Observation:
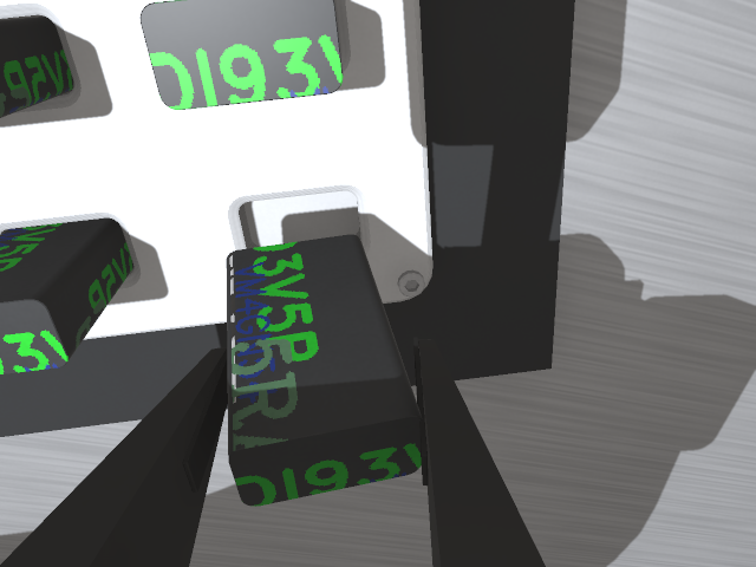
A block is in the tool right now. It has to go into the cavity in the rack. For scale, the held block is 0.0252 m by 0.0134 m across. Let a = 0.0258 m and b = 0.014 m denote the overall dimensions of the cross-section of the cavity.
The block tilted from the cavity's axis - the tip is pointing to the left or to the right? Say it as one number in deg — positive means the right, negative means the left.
-9
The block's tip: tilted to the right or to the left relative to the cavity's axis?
left
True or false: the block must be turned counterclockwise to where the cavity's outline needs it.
True
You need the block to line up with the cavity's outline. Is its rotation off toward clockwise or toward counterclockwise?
It's off toward clockwise.
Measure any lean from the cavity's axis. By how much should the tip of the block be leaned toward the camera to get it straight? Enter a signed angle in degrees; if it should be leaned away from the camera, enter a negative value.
-10°
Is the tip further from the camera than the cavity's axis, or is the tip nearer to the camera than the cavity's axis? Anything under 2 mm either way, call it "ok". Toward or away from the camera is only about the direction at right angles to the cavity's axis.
ok
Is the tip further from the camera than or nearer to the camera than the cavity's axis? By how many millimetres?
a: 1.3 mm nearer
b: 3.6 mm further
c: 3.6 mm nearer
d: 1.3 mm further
d
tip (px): [297, 270]
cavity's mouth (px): [300, 229]
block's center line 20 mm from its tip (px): [310, 342]
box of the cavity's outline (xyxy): [235, 192, 362, 265]
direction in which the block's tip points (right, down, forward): [-0.21, -0.61, 0.77]
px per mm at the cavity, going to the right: 4.6
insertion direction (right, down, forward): [-0.08, -0.46, 0.89]
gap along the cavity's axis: 17.7 mm
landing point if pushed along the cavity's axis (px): [301, 235]
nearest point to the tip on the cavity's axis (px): [297, 264]
